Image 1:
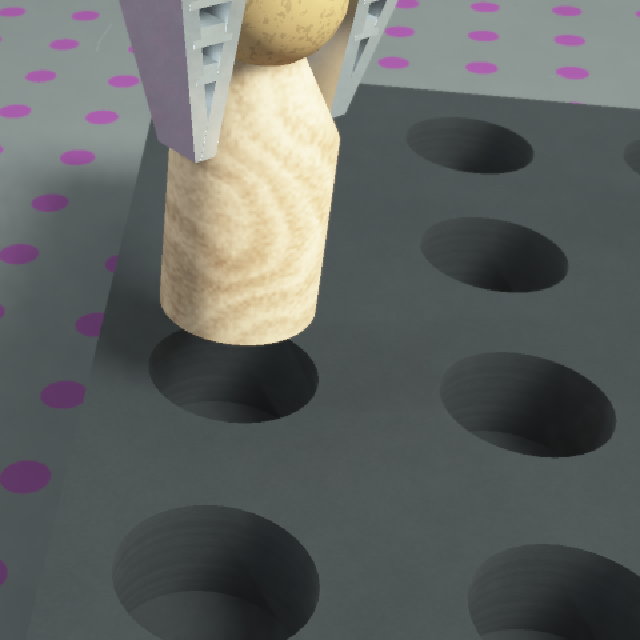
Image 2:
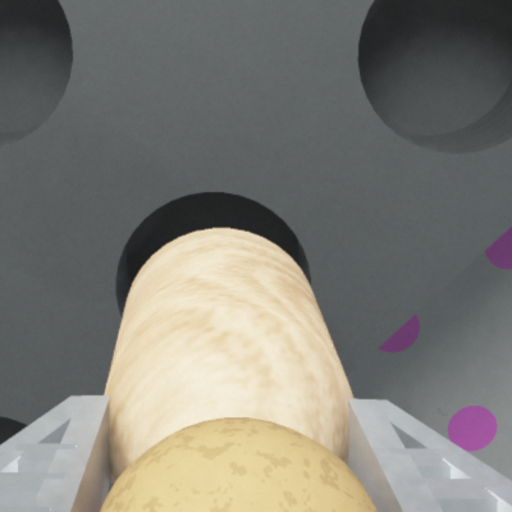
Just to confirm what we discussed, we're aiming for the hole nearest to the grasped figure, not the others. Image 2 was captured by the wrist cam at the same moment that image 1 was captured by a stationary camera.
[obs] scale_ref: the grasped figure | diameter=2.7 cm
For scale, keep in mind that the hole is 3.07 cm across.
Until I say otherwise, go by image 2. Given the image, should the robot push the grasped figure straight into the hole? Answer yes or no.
Yes. It's lined up and straight, so push it straight in.
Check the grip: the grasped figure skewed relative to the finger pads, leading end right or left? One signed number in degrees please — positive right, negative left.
-1
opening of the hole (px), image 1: [233, 370]
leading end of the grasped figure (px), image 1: [237, 302]
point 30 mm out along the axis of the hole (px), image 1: [249, 225]
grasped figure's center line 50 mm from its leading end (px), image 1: [265, 29]
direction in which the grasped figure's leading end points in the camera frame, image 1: [-0.04, 0.83, 0.56]
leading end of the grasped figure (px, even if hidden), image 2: [220, 321]
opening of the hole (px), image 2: [213, 287]
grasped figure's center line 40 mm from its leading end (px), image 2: [231, 467]
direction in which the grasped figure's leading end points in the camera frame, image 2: [0.01, -0.14, 0.99]
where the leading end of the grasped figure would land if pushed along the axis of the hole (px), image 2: [219, 287]
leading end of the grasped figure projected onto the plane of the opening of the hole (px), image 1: [229, 372]
